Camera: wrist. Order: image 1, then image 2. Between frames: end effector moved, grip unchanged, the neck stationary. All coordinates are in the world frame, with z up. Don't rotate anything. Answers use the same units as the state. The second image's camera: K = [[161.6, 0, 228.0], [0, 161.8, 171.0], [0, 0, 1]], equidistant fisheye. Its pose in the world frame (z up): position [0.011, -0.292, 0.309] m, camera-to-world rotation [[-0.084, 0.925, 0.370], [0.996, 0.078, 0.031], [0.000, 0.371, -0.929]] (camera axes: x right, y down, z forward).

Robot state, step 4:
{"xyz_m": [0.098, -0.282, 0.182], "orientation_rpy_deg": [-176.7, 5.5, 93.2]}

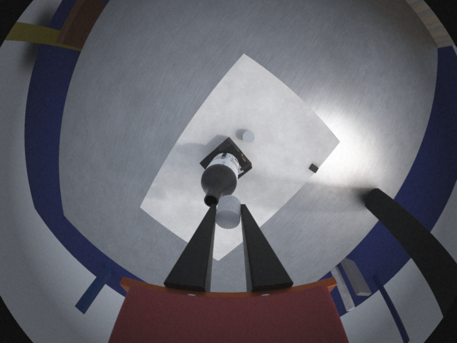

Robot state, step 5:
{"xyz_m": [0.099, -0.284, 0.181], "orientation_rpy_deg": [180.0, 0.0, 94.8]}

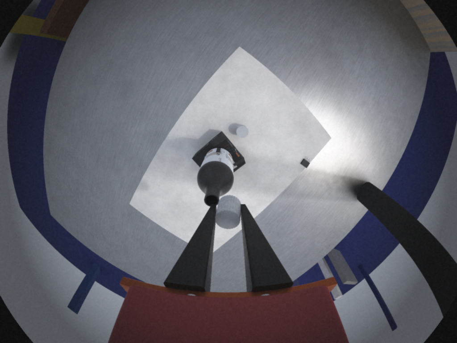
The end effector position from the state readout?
[0.099, -0.284, 0.181]
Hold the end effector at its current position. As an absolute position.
[0.099, -0.284, 0.181]
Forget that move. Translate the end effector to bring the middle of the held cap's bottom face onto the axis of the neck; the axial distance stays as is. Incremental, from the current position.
[0.003, -0.018, 0.000]
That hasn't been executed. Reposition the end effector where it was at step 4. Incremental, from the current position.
[-0.001, 0.002, 0.001]
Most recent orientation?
[180.0, 0.0, 94.8]
